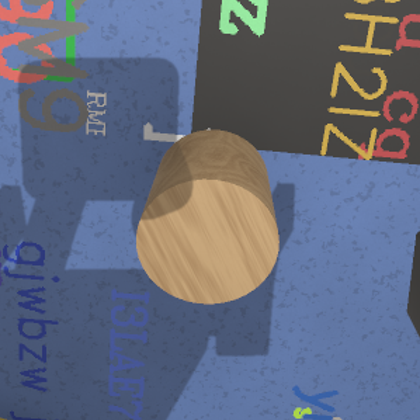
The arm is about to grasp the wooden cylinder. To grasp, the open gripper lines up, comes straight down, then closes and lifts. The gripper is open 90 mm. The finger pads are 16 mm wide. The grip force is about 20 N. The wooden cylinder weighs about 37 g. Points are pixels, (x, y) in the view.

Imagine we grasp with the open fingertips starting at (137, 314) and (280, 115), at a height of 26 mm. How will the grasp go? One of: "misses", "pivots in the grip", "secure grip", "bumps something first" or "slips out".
secure grip
